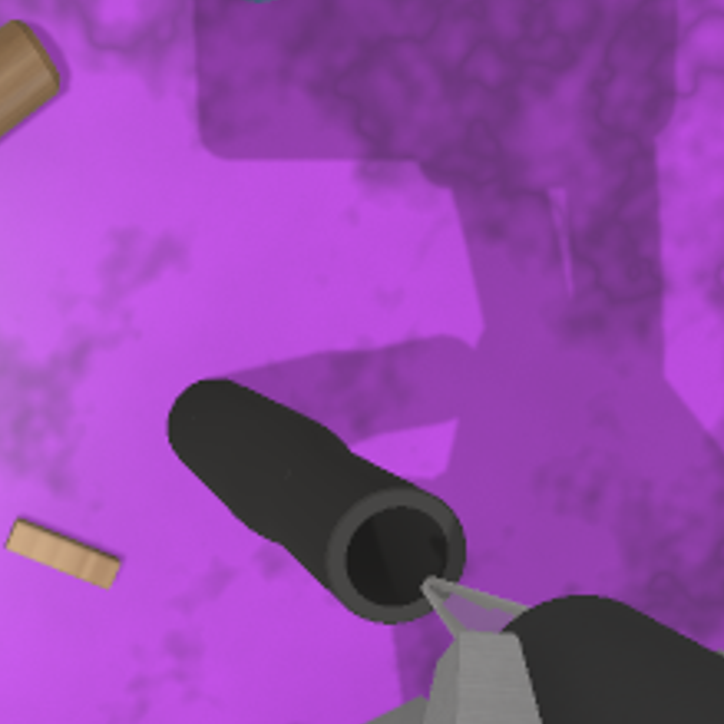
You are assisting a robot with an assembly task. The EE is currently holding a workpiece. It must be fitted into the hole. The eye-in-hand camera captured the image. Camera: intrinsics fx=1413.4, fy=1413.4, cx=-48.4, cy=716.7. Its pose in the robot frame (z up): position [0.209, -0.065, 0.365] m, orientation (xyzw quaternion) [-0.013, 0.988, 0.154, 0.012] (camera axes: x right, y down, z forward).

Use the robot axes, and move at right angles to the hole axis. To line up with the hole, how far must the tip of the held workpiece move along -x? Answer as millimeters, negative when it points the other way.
-0.2
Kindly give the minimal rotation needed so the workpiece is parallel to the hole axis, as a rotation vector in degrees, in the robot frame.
[0, 0, 0]
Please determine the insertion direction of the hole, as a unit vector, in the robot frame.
[0.00, 0.00, -1.00]
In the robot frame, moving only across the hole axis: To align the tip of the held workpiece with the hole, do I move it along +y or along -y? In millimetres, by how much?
0.6 mm -y
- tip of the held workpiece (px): [431, 586]
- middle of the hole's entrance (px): [396, 557]
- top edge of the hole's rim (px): [401, 506]
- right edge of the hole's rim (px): [448, 557]
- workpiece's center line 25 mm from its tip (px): [502, 638]
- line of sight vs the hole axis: 19.3°
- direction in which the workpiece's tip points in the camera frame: [0.03, -0.30, 0.95]
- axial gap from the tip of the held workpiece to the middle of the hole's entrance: 14.7 mm
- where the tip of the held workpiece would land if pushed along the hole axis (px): [398, 561]
